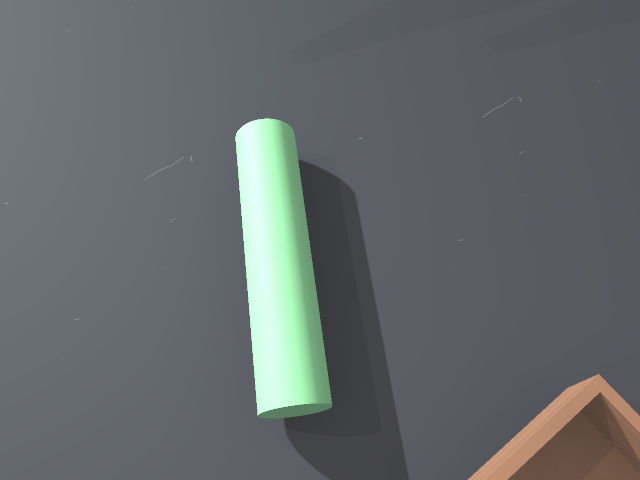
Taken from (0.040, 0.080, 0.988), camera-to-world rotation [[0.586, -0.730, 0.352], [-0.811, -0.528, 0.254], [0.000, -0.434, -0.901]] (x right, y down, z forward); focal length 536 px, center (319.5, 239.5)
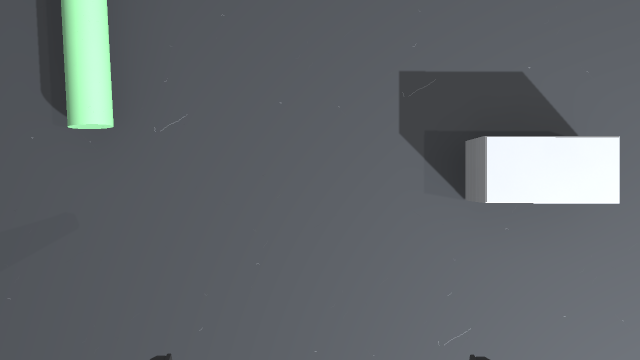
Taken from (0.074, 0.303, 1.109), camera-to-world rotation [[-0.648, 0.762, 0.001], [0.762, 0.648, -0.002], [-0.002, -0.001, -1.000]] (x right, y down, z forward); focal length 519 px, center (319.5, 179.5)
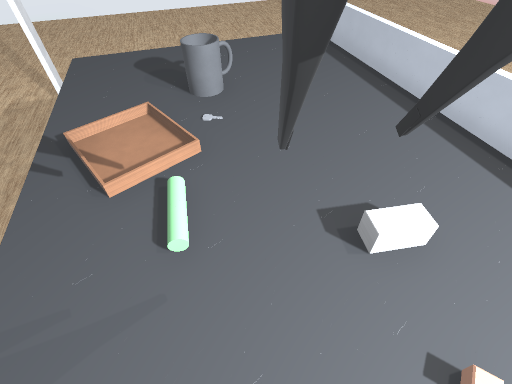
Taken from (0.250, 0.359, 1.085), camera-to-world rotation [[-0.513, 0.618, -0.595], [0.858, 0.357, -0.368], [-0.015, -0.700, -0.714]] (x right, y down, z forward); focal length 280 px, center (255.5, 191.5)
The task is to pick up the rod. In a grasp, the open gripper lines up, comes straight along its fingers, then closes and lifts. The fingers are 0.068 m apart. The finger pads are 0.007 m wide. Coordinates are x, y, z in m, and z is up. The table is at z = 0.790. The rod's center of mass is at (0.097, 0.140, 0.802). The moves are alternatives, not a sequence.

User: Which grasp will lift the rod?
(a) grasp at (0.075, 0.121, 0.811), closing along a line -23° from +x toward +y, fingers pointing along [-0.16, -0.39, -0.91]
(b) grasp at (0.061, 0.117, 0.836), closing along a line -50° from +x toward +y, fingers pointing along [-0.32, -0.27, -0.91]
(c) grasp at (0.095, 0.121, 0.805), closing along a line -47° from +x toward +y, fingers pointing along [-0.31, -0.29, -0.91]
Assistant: (c)

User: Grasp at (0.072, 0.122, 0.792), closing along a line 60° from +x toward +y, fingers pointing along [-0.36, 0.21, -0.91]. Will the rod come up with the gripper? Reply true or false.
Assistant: false

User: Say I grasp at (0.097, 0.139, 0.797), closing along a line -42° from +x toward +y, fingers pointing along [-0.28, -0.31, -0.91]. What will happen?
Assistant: It's held firmly, and lifts cleanly.
